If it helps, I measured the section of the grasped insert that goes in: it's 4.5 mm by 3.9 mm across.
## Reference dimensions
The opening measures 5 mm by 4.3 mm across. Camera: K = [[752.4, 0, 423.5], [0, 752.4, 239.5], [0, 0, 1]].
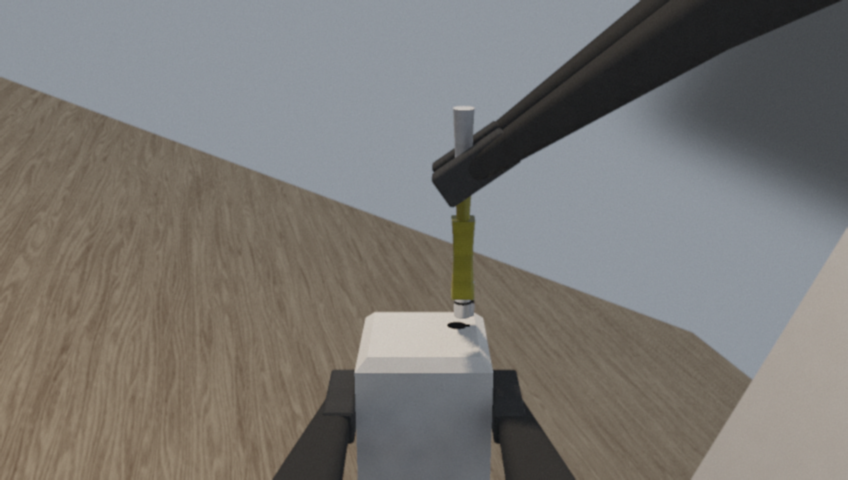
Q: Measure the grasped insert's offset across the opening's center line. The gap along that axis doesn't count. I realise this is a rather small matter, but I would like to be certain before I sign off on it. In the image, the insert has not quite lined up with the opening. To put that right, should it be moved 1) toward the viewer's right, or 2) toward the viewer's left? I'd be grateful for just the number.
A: 2

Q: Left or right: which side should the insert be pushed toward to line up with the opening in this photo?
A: left
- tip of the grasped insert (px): [462, 315]
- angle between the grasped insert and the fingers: 55°
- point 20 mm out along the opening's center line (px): [458, 239]
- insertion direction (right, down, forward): [0.00, 0.96, 0.28]
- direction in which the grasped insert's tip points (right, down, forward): [0.01, 0.96, 0.28]
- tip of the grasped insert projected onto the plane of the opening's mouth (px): [462, 325]
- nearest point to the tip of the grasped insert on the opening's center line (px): [457, 315]
